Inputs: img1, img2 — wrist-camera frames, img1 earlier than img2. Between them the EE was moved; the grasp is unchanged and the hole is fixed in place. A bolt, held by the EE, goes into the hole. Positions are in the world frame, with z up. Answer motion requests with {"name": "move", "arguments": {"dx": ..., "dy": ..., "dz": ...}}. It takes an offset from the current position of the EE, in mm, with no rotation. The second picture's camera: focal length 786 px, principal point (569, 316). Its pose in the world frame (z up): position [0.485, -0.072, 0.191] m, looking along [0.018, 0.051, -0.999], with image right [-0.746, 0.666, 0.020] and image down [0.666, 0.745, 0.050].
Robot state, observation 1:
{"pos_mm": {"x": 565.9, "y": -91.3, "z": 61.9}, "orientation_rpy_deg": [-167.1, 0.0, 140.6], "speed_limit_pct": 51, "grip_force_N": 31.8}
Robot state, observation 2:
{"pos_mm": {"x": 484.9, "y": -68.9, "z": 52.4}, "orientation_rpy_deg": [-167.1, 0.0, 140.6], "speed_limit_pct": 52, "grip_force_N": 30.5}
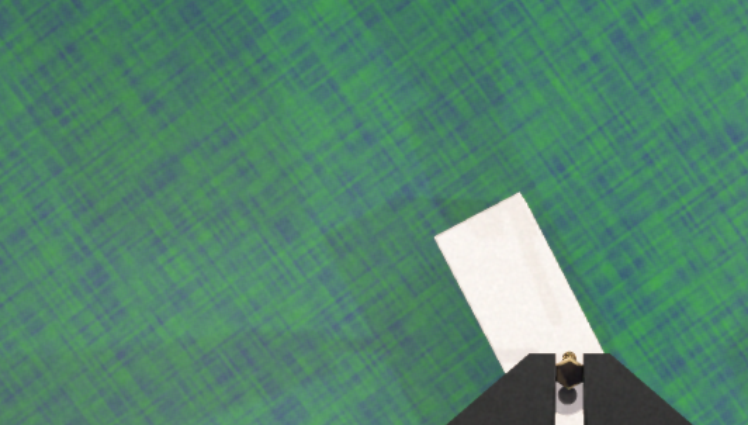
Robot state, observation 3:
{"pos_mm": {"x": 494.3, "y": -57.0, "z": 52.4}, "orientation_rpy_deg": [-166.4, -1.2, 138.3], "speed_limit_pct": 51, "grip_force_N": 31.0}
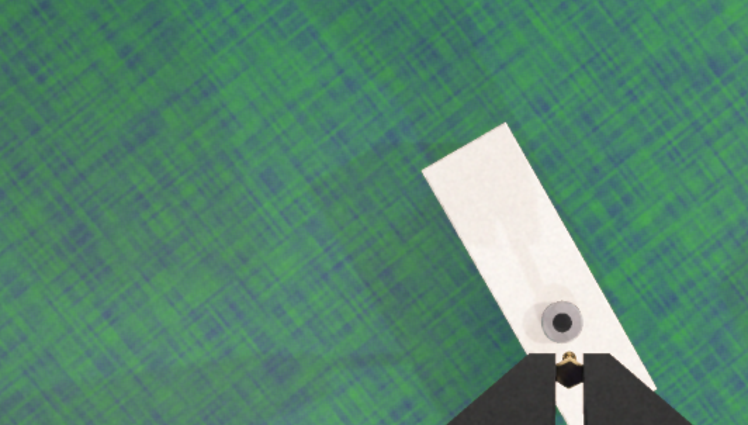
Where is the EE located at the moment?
{"x": 494.3, "y": -57.0, "z": 52.4}
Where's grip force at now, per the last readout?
31.0 N
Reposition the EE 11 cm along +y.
{"name": "move", "arguments": {"dx": 0.0, "dy": 110.0, "dz": 0.0}}
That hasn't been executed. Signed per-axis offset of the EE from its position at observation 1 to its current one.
{"x": -71.6, "y": 34.3, "z": -9.5}
